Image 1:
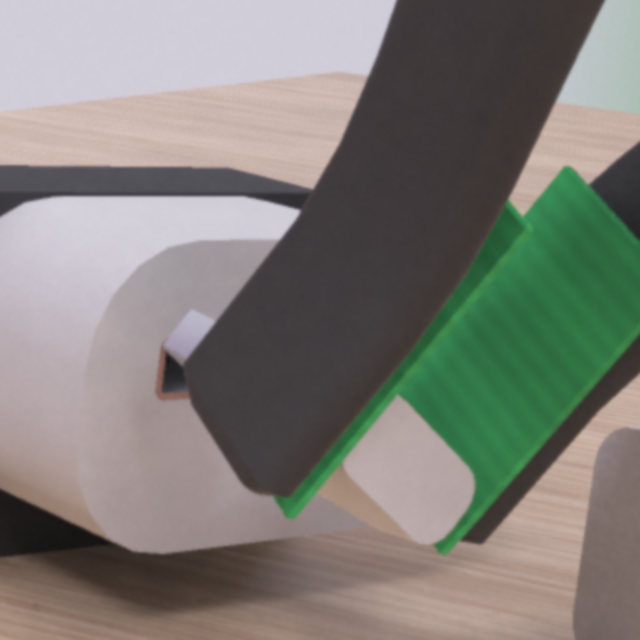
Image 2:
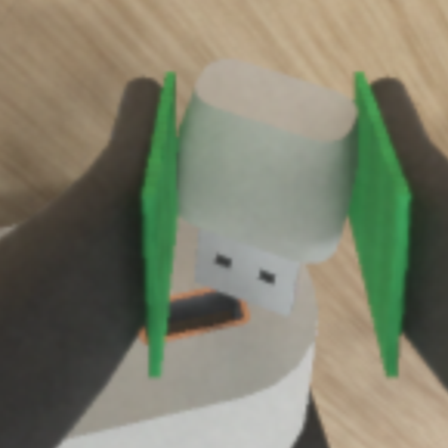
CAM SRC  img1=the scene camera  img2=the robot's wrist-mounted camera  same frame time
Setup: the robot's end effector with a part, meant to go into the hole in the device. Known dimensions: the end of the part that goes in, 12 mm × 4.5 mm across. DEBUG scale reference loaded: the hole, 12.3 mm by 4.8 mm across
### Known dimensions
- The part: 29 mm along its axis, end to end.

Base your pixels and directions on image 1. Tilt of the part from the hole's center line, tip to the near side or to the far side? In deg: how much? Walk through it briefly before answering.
If it were straight, the part would be seen about 43° from end-on
It's seen about 39° from end-on
Its tail end leans 43 - 39 = 4° to the near side, so its tip points to the far side
So: far side, 4°
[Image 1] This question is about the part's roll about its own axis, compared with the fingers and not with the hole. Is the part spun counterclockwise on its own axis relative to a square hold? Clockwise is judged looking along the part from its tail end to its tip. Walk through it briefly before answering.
Across its tip, its midline runs from (197, 381) to (227, 343)
Square in the fingers, that would run from (203, 384) to (221, 339)
So it's rolled about 21° clockwise
So: no
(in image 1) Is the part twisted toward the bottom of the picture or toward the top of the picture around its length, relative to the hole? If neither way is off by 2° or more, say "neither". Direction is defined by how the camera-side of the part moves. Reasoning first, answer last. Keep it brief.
Across its tip, its midline runs from (197, 381) to (227, 343)
Matched to the hole, that would run from (208, 385) to (216, 339)
So it's rolled about 36° toward the top of the picture
So: up
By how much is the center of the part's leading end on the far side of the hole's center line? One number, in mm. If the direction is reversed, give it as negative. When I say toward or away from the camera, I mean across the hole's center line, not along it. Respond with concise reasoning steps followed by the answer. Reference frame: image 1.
Image 1: tip at (212, 362), hole at (212, 366)
Image 2: tip at (247, 286), hole at (191, 313)
Let g be the gap along the axis, d the offset away from image 1's camera, and s the offset downward in image 1
s ≈ -0.3 mm
In image 1 it looks -0.1 mm out along the axis: 0.69 g + 0.73 d = -0.1
In image 2 it looks 6.6 mm across the axis (right is positive): -0.99 d + 0.1 s = 6.6
Solving: g = 6.9 mm, d = -6.7 mm
So: -6.7
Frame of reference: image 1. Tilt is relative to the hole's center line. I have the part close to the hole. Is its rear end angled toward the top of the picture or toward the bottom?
Bottom
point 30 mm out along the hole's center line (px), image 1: (435, 445)
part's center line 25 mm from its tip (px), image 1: (378, 453)
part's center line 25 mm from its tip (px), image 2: (271, 130)
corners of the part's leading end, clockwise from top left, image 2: (207, 256), (301, 290), (289, 318), (192, 283)
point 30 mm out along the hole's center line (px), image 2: (185, 155)
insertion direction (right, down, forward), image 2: [-0.01, 0.64, 0.77]
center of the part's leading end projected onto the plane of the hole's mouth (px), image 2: (246, 318)
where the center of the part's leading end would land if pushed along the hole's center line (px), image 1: (164, 345)
